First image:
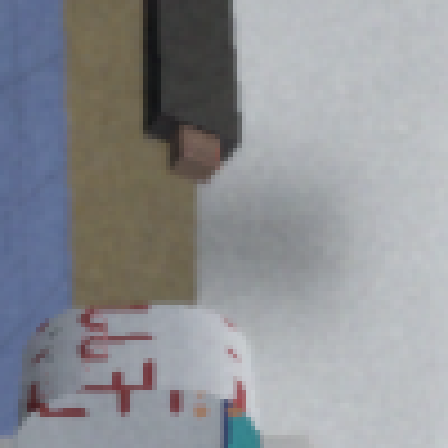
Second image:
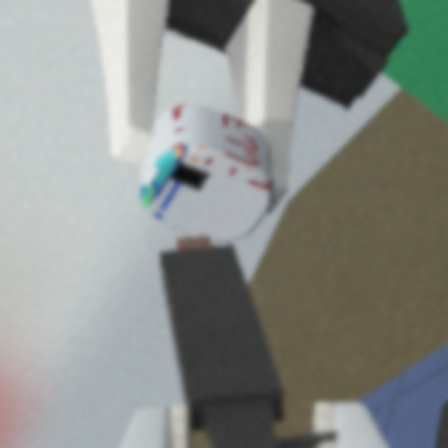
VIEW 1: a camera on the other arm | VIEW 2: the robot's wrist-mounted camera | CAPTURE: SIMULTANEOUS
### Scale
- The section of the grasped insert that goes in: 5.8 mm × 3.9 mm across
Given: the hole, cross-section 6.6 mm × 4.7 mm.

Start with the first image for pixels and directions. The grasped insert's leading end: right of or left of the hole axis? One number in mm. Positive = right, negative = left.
+2.8
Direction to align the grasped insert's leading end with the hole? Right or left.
Left
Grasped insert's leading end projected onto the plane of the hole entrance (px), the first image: [206, 301]
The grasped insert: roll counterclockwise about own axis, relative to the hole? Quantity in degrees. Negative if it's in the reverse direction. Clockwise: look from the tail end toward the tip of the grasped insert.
+28.4
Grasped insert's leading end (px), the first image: [194, 170]
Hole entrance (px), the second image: [189, 176]
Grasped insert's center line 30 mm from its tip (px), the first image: [188, 18]
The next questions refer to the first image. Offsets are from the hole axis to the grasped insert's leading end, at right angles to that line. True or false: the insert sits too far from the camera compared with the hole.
False
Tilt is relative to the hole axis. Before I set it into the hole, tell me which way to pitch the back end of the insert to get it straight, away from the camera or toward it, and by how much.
Away from the camera by 17.4°
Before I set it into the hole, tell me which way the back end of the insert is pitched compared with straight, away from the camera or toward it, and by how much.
Toward the camera by 17.4°
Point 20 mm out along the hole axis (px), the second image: [188, 242]
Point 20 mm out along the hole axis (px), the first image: [179, 252]
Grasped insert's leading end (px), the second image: [193, 246]
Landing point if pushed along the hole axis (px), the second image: [194, 147]
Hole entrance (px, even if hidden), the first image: [185, 348]
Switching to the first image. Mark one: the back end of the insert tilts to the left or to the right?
right
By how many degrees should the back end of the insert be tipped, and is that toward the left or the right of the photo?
2.2°, toward the left.
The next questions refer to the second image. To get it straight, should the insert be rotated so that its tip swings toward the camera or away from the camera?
Toward the camera
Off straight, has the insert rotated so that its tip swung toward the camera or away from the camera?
Away from the camera
